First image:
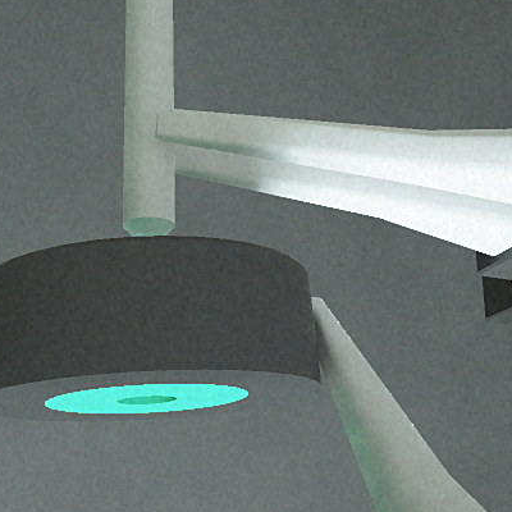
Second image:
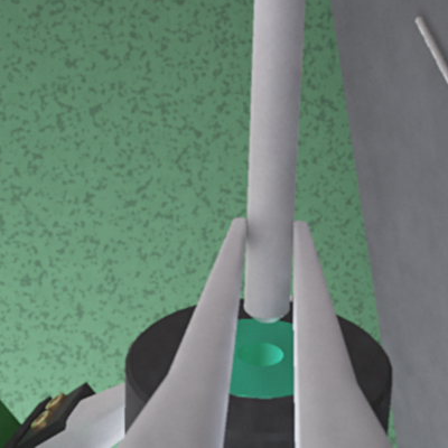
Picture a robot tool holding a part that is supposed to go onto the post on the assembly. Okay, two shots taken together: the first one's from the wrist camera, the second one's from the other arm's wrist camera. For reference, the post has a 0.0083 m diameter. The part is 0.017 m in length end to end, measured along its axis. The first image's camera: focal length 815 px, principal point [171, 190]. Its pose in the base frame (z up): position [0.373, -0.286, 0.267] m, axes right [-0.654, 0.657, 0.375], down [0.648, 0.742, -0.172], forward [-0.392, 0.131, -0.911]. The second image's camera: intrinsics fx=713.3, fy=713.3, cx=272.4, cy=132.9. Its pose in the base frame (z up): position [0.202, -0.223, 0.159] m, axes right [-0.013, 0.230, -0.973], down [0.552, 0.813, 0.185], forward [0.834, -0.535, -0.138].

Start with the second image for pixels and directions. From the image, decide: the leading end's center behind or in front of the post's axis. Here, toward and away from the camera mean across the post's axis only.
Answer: Behind
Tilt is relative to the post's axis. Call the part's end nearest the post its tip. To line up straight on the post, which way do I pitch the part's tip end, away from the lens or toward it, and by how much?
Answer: Toward the lens, 3°
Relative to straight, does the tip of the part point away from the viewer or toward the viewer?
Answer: away
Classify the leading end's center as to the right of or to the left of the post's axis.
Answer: Left
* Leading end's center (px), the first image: [142, 287]
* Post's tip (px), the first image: [148, 236]
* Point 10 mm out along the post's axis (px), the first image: [148, 299]
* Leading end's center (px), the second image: [259, 353]
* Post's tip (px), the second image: [266, 316]
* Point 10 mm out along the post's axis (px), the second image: [264, 364]
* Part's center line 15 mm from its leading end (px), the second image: [256, 424]
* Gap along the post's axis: 8.5 mm
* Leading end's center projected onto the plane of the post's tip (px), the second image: [261, 313]
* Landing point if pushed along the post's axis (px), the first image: [142, 234]
